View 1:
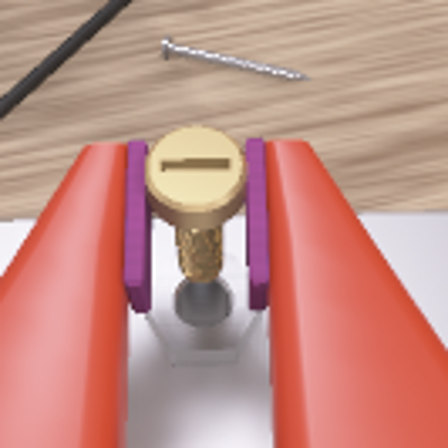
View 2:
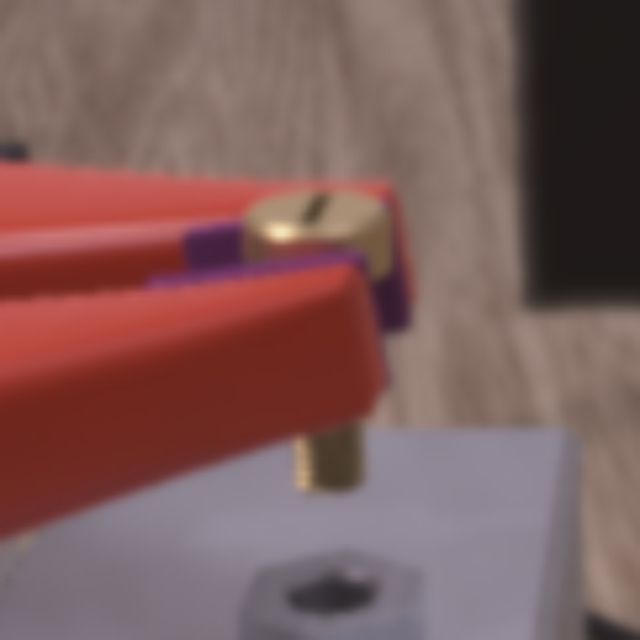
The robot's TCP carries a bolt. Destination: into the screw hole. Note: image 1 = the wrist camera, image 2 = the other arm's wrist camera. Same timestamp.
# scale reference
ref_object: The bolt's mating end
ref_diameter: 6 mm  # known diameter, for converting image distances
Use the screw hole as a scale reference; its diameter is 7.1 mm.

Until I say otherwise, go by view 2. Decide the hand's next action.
It's lined up and straight, so guide it straight in.
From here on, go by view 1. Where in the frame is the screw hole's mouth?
(203, 299)
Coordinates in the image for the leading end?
(201, 263)
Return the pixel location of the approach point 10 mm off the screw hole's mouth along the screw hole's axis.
(201, 265)
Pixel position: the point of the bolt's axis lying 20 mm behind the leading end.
(196, 179)
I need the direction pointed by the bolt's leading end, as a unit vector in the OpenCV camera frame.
[0.01, 0.61, 0.80]
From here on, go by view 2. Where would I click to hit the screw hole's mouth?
(332, 591)
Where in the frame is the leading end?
(330, 481)
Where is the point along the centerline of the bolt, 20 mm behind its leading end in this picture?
(317, 244)
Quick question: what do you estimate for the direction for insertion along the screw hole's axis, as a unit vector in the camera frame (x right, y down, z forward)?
[0.03, 0.95, 0.31]
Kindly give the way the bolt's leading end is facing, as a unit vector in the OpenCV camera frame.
[0.03, 0.95, 0.31]
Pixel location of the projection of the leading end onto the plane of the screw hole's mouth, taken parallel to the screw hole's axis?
(337, 591)
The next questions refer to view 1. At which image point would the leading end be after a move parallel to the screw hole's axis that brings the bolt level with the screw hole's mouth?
(203, 297)
